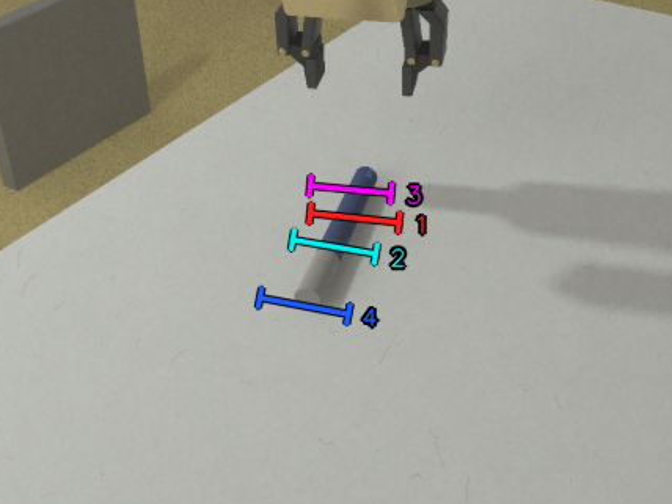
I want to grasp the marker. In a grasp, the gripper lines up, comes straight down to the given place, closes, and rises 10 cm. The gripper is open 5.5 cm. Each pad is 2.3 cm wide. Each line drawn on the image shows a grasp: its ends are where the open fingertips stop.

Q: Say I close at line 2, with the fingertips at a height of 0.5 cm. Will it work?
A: Yes.
